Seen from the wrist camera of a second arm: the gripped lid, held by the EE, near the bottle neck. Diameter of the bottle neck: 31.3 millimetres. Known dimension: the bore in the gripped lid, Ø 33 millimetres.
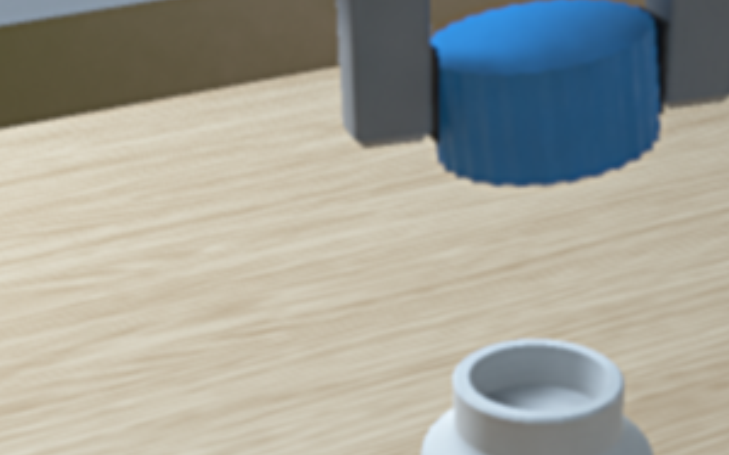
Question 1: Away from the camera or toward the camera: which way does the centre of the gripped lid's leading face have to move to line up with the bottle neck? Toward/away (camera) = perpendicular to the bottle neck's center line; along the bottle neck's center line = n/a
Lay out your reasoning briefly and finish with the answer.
Leading end at [546, 141], bottle neck at [537, 376]
Gap along the axis ≈ 44.2 mm
Pushed straight on, it lands at [542, 365]
Its miss has a component of 11.6 px away from the camera
Scale that way ≈ 2.57 px/mm
Offset = 11.6 / 2.57 = 4.5 mm
Answer: toward
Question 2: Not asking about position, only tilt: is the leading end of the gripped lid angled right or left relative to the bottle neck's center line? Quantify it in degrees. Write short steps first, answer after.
Leading end at [546, 141]
10 mm back along its center line: [541, 88]
If it were straight, that would be at [547, 86]
The difference has a component of 6.6 px left
At about 5.93 px/mm, that's 6.6 / 5.93 = 1.1 mm
Its tail end leans asin(1.1 / 10) = 6° that way, so its leading end points right
Answer: 6° right
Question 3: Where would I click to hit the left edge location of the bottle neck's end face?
[456, 374]
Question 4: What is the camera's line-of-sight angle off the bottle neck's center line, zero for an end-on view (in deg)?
61
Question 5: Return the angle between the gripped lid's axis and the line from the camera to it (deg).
68
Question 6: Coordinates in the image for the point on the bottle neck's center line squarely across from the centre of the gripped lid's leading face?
[542, 150]
